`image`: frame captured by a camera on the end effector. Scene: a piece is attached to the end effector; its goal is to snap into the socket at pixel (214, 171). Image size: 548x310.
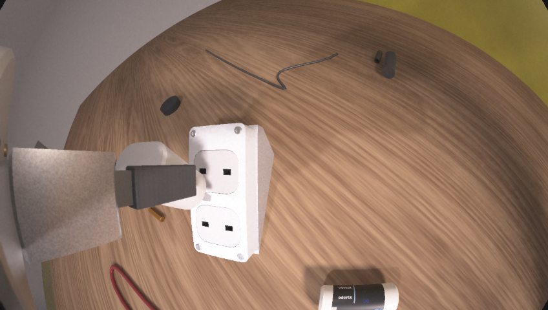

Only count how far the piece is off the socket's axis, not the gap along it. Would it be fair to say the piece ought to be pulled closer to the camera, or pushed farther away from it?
pulled

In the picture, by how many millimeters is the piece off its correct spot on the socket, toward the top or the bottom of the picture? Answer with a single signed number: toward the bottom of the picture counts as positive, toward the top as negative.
+15.2 mm

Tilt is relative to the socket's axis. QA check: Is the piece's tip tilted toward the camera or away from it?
The tip is tilted 7.9° away from the camera.

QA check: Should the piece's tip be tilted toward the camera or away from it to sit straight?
The tip should be tilted 7.9° toward the camera.

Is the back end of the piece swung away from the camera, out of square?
No

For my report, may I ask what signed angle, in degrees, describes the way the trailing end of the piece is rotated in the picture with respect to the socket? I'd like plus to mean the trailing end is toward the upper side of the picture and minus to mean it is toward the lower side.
+24.7°
